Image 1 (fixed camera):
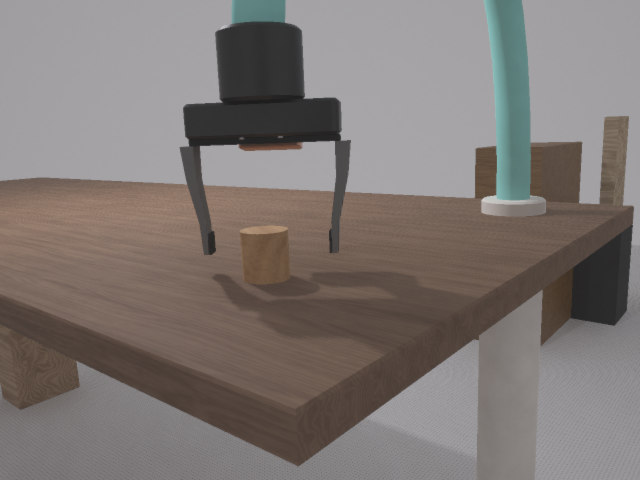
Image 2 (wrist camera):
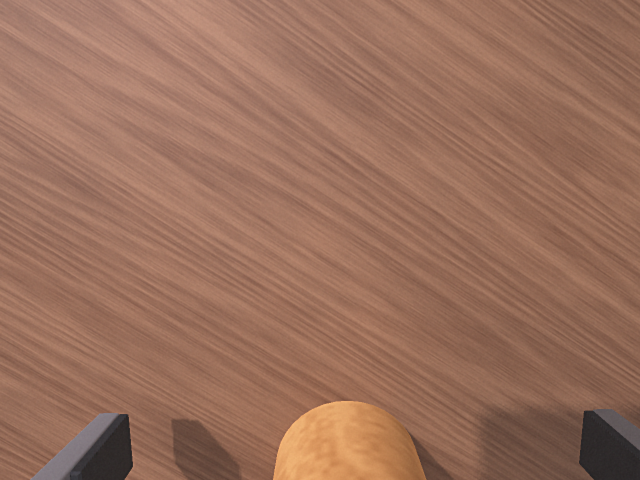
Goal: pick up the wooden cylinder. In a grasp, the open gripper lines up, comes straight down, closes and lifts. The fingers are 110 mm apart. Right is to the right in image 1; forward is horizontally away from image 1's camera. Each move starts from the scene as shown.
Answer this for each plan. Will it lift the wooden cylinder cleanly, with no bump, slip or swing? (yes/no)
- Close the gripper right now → no
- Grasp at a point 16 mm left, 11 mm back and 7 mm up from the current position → yes
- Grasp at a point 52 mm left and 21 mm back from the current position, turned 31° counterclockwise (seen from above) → no
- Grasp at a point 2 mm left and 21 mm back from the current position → yes
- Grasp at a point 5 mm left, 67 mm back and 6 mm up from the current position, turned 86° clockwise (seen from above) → no
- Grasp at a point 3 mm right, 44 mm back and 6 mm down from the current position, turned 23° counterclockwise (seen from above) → no
